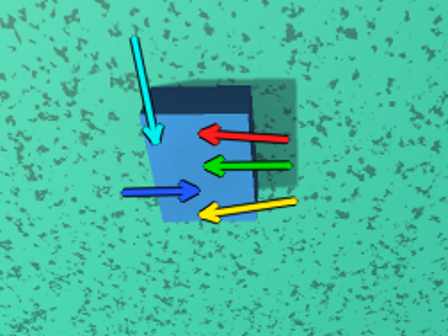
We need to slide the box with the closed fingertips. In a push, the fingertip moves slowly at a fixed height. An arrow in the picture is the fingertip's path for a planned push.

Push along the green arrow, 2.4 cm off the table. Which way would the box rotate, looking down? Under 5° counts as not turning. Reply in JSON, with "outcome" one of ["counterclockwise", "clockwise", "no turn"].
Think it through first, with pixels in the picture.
The push goes from [288, 165] to [207, 166].
In the picture, it goes mostly left.
The center of mass is at [205, 156]. Projected to the push's height, it's at [203, 166].
The push's line passes through the center of mass.
Pushing left, through the center of mass, slides it with almost no turn.
Answer: {"outcome": "no turn"}
